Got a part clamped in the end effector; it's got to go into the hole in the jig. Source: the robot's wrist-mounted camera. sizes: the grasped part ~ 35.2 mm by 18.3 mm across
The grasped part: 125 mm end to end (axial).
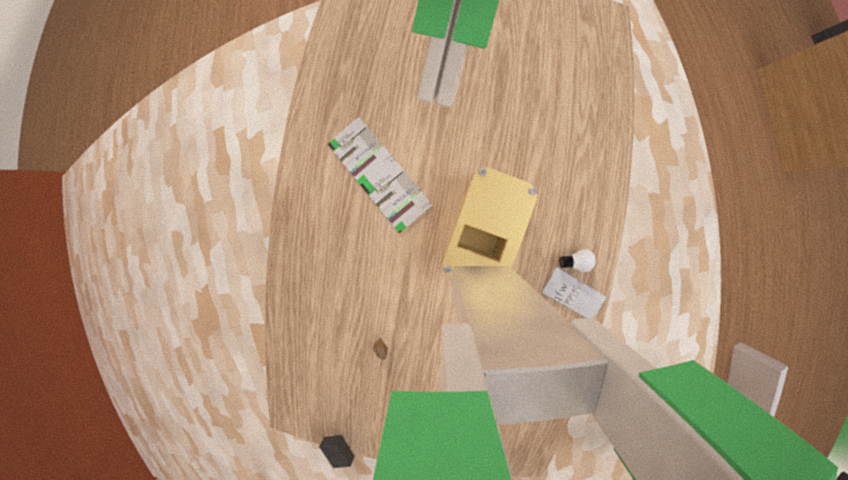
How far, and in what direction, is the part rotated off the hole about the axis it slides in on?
19 degrees counterclockwise
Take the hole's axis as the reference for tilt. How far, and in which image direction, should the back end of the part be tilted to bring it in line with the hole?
3° to the left
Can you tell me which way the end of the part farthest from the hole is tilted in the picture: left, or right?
Right
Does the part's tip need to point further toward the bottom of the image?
Yes
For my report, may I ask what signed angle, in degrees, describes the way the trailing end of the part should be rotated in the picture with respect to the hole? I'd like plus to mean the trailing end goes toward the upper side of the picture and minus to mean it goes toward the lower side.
+2°
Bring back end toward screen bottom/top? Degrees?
Toward screen top, 2°
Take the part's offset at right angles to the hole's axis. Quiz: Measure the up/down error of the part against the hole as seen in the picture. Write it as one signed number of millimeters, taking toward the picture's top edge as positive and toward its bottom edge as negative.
-18.3 mm
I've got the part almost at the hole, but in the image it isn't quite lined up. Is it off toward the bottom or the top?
bottom
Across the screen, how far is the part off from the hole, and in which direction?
6.4 mm to the left
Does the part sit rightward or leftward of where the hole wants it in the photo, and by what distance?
Leftward, 6.4 mm
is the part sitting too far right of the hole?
no
